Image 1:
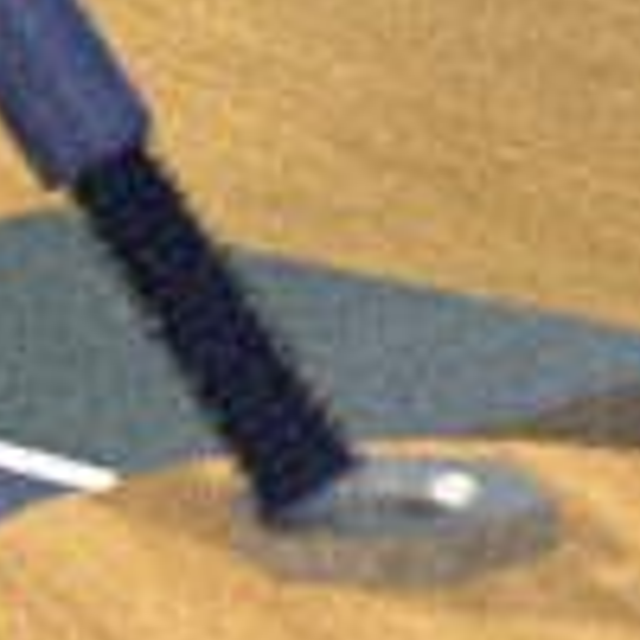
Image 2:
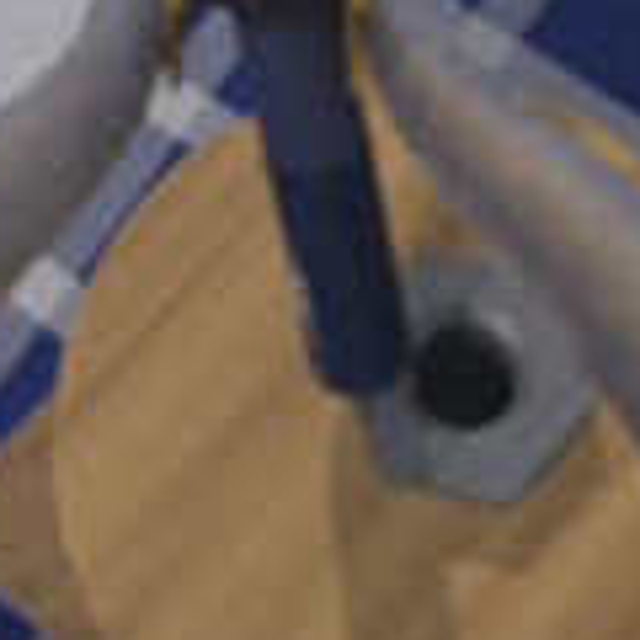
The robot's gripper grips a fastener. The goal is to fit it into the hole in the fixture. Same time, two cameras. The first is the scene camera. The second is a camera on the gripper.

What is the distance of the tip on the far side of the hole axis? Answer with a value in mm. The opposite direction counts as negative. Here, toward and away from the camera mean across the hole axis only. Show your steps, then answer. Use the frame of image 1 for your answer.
Tip at (315, 493), hole at (390, 495)
Gap along the axis ≈ 2.0 mm
Pushed straight in, it lands at (317, 528)
Its miss has a component of 30.8 px to the near side
Scale that way ≈ 4.83 px/mm
Offset = 30.8 / 4.83 = 6.4 mm
So: -6.4
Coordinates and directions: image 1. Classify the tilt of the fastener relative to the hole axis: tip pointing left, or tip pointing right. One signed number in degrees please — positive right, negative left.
30
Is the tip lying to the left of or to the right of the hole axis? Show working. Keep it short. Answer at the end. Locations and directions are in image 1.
Tip at (315, 493), hole at (390, 495)
Gap along the axis ≈ 2.0 mm
Pushed straight in, it lands at (317, 528)
Its miss has a component of 74.4 px left
Scale that way ≈ 17.4 px/mm
Offset = 74.4 / 17.4 = 4.3 mm
So: Left
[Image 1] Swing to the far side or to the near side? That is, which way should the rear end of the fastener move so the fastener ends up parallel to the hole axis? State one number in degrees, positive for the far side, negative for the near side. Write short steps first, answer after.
If it were straight, the fastener would be seen about 74° from end-on
It's seen about 85° from end-on
Its rear end leans 85 - 74 = 11° to the far side, so its tip points to the near side
So: -11
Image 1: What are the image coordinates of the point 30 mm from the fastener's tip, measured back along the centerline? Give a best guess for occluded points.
(31, 48)
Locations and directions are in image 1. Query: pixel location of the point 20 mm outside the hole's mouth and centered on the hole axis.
(375, 156)
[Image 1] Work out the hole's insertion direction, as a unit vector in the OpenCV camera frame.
[0.05, 0.99, 0.09]
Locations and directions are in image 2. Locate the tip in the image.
(362, 362)
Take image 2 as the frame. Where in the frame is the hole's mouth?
(465, 373)
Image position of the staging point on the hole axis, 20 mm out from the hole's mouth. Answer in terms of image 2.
(471, 311)
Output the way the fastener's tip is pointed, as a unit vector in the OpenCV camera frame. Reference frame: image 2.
[0.17, 0.83, 0.53]
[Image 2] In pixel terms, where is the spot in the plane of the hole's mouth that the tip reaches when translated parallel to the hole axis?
(362, 367)
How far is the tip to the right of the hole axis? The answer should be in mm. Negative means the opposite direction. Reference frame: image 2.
-7.7
